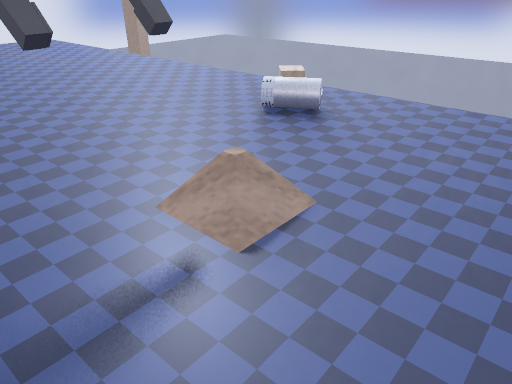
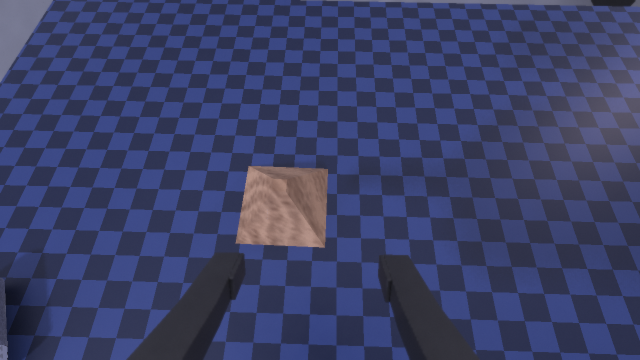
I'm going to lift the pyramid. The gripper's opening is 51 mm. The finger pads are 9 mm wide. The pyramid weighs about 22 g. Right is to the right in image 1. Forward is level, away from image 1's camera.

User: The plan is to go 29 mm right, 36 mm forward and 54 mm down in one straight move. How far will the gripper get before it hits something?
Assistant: All the way
